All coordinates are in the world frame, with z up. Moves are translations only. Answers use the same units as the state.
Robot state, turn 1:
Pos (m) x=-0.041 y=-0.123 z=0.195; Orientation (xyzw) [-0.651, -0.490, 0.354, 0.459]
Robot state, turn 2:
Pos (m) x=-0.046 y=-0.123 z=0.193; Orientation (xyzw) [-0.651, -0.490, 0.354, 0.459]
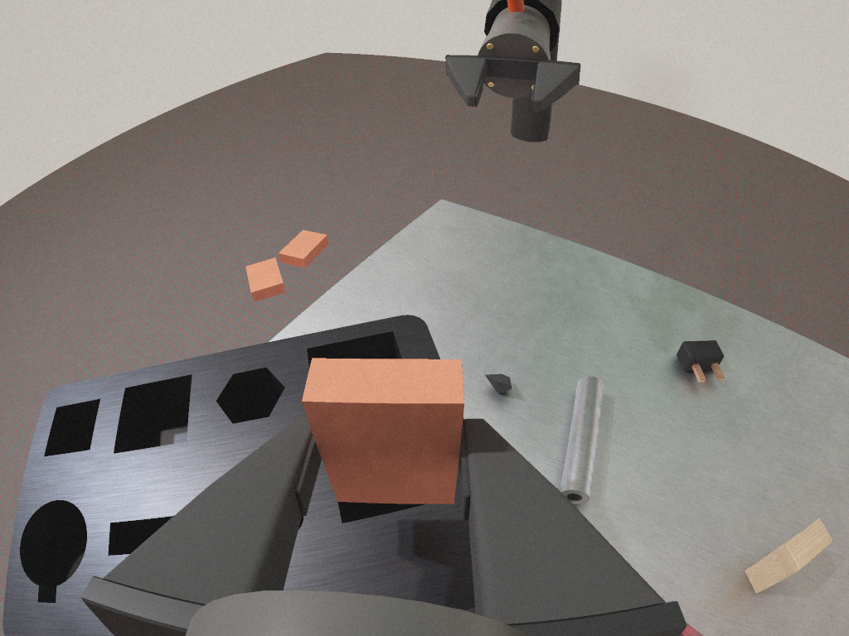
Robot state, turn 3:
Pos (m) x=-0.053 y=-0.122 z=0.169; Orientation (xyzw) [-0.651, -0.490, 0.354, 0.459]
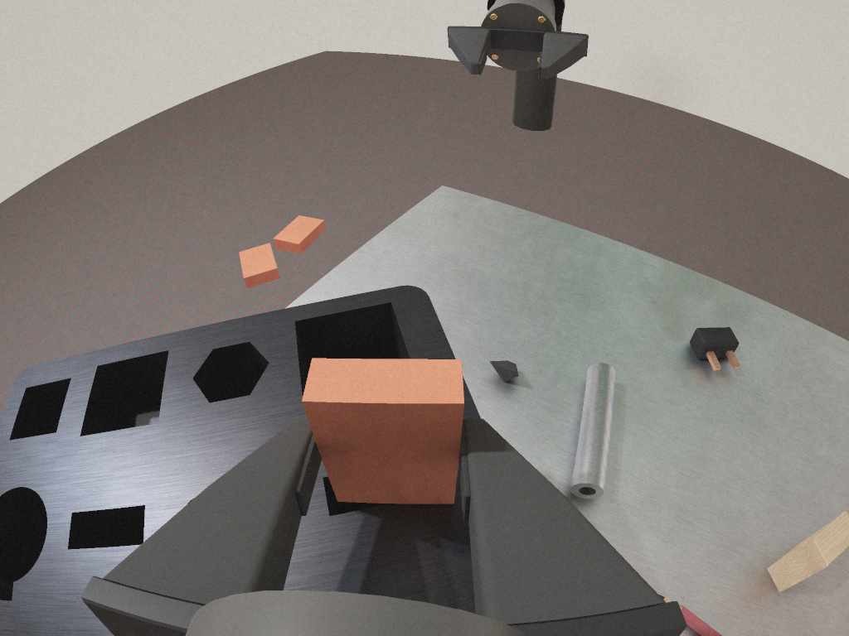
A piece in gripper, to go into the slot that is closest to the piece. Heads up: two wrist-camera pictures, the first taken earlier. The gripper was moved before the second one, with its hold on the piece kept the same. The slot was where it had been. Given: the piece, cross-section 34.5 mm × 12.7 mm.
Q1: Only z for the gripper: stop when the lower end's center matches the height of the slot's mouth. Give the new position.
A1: x=-0.053 y=-0.122 z=0.168

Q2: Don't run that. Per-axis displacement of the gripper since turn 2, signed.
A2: x=-0.007 y=0.001 z=-0.024

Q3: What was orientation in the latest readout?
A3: [-0.651, -0.490, 0.354, 0.459]
